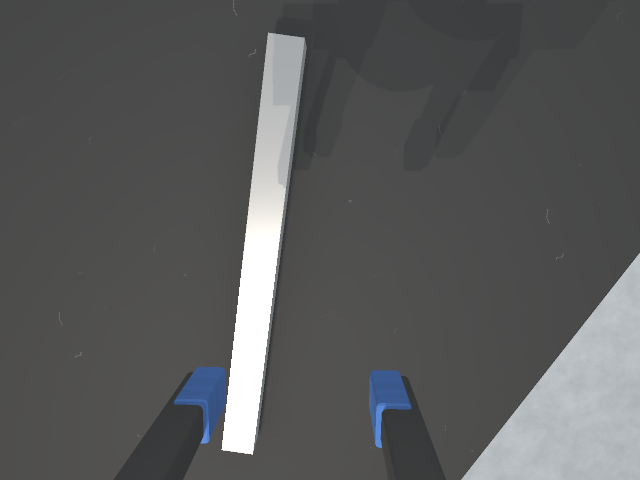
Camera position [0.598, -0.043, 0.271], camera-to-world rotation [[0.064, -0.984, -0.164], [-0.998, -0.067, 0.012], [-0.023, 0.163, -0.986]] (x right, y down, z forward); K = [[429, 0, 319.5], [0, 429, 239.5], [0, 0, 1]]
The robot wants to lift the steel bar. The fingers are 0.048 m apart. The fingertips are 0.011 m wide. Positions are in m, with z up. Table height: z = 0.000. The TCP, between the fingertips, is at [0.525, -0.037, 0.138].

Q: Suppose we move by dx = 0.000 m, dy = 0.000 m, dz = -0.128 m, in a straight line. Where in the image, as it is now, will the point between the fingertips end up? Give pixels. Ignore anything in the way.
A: [312, 285]

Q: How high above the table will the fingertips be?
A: 0.010 m

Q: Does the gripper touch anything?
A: Yes

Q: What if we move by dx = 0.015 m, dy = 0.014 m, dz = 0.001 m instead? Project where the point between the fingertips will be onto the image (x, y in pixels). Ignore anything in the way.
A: [257, 341]

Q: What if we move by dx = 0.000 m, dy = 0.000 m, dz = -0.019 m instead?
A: [301, 362]

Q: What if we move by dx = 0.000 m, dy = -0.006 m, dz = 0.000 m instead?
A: [314, 388]
